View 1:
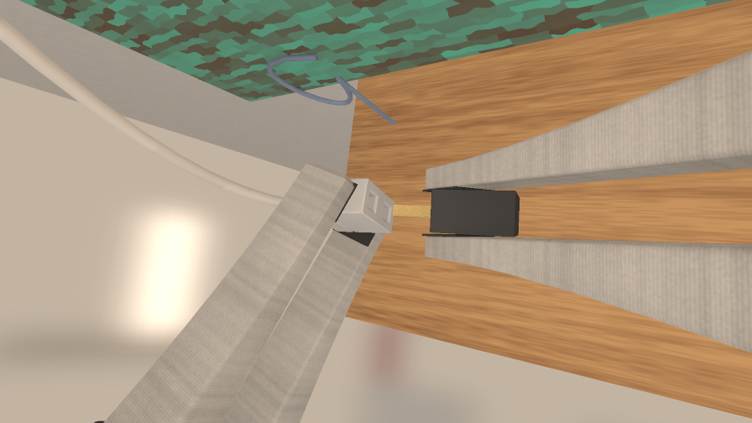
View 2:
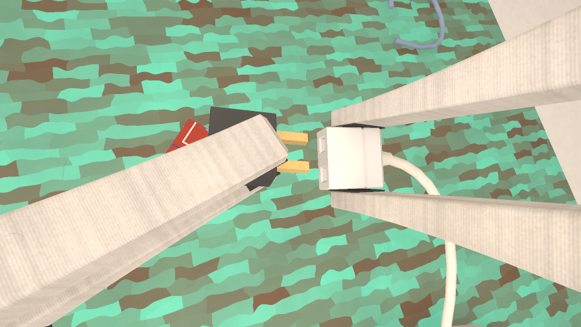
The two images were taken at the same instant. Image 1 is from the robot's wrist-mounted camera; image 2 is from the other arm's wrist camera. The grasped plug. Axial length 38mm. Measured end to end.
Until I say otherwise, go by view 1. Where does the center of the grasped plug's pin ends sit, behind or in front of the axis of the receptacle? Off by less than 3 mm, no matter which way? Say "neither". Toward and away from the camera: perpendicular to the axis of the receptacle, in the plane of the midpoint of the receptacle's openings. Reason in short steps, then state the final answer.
View 1: leading end at (400, 211), receptacle at (380, 207)
View 2: leading end at (307, 153), receptacle at (322, 159)
Let g be the gap along the axis, d the offset away from view 1's camera, and s the offset downward in view 1
s ≈ 1.3 mm
In view 1 it looks 6.9 mm out along the axis: 0.9 g + 0.43 d = 6.9
In view 2 it looks -2.4 mm across the axis (down is positive): -0.91 d - 0.41 s = -2.4
Solving: g = 6.7 mm, d = 2.1 mm
So: neither
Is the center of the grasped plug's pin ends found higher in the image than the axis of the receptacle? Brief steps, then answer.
Leading end at (400, 211), receptacle at (380, 207)
Gap along the axis ≈ 6.6 mm
Pushed straight in, it lands at (382, 211)
Its miss has a component of 3.7 px toward the bottom of the picture
Scale that way ≈ 2.88 px/mm
Offset = 3.7 / 2.88 = 1.3 mm
So: no
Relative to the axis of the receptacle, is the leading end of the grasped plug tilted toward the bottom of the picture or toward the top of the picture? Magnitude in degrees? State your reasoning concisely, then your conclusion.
Leading end at (400, 211)
30 mm back along its center line: (490, 214)
If it were straight, that would be at (489, 211)
The difference has a component of 2.8 px toward the bottom of the picture
At about 3.2 px/mm, that's 2.8 / 3.2 = 0.9 mm
Its back end leans asin(0.9 / 30) = 2° that way, so its leading end points toward the top of the picture
So: up, 2°
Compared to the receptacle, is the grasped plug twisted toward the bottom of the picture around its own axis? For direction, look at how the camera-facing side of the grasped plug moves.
yes
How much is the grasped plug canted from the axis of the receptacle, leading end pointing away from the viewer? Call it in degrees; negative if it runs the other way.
-4
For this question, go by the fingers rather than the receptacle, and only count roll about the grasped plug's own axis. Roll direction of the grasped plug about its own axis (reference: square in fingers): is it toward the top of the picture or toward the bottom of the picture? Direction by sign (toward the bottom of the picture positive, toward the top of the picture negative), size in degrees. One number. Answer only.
0
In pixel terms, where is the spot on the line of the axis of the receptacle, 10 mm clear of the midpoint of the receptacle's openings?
(407, 207)
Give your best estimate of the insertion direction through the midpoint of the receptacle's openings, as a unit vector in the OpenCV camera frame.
[-0.90, -0.01, 0.44]
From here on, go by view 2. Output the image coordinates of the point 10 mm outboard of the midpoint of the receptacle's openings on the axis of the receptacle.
(298, 159)
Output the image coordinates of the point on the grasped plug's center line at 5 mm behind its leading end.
(294, 152)
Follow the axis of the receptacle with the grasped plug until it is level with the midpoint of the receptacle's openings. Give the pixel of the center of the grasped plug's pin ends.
(322, 153)
